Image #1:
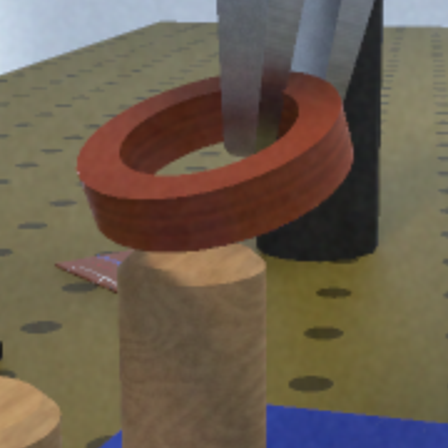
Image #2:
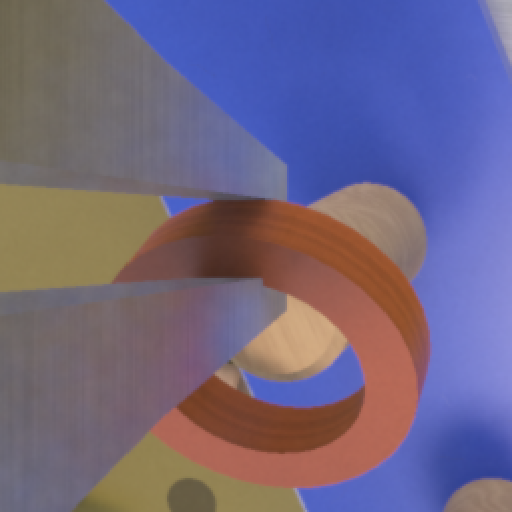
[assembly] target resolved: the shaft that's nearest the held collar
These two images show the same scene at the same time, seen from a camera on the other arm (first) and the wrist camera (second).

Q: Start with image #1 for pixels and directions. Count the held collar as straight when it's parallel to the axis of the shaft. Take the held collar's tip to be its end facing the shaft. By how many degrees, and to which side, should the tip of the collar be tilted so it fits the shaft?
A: 14° to the left
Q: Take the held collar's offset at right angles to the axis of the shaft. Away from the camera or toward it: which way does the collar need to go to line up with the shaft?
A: away
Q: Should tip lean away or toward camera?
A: toward
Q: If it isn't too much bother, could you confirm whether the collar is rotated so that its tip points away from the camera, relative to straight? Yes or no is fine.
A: Yes
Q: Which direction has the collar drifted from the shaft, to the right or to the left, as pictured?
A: It has drifted to the right.
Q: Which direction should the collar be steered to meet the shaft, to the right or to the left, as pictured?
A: It should be steered to the left.
